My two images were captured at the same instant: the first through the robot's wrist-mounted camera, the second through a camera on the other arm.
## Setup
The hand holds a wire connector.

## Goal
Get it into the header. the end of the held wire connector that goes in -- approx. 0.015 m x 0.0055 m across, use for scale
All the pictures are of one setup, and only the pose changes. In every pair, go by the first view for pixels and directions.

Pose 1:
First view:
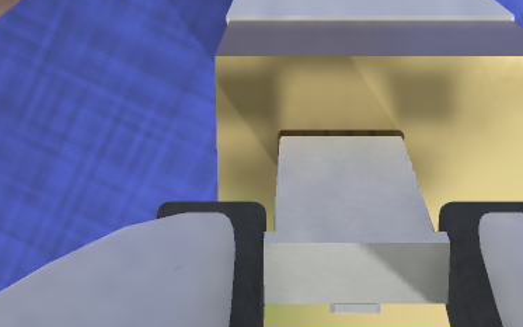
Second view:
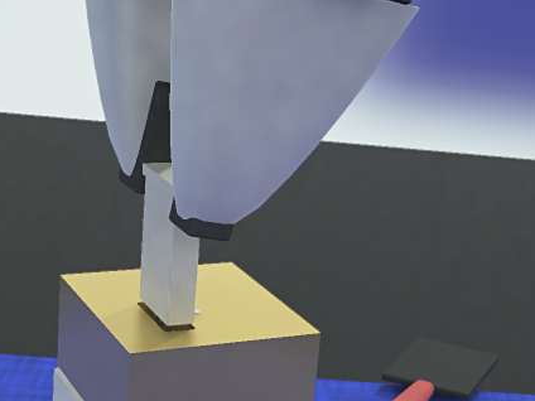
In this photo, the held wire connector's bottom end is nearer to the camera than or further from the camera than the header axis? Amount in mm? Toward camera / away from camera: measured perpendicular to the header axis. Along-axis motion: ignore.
0.0 mm
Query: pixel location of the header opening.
(340, 153)

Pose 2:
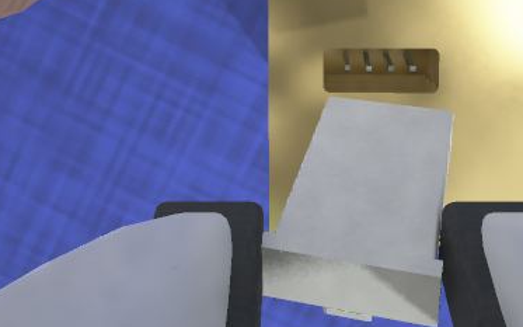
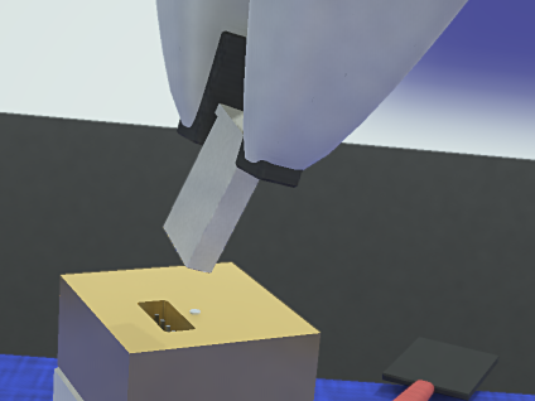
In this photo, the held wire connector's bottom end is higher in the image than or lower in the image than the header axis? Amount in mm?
Lower, 3.3 mm
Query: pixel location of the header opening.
(381, 70)
